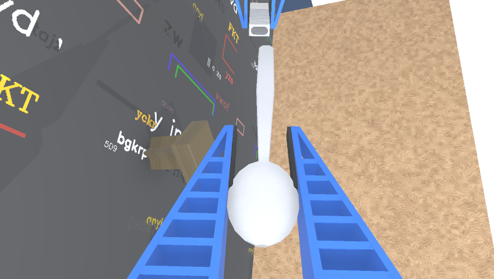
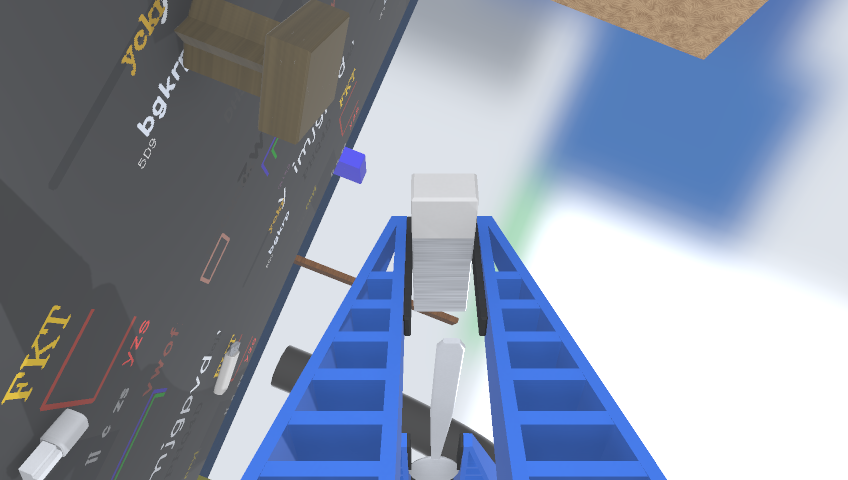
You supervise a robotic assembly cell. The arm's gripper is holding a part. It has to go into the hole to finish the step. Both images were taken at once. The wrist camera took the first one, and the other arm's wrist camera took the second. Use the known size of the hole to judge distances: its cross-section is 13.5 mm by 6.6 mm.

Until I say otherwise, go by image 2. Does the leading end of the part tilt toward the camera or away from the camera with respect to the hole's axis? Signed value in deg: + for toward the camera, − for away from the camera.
-1.5

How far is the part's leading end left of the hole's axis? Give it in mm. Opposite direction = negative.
-4.8

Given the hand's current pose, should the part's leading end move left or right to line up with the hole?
left

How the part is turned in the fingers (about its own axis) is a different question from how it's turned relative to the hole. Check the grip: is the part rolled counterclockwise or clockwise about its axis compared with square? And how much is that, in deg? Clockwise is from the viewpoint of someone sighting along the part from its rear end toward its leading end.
0.0°

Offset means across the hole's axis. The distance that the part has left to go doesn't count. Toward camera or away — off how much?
0.7 mm away from the camera.

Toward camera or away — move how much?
0.7 mm toward the camera.

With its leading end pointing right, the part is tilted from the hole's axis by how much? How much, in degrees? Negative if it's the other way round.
1.7
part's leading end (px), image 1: (266, 46)
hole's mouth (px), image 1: (259, 30)
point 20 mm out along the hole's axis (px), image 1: (259, 41)
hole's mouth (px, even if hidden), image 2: (439, 299)
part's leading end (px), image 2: (451, 340)
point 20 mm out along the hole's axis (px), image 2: (438, 330)
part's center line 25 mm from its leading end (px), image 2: (447, 372)
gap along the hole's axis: 27.8 mm
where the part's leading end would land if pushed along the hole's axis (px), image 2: (455, 298)
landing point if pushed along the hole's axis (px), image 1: (265, 31)

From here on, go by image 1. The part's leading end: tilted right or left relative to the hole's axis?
right

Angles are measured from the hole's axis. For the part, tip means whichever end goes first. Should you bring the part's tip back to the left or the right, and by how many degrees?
The left, 1.7°
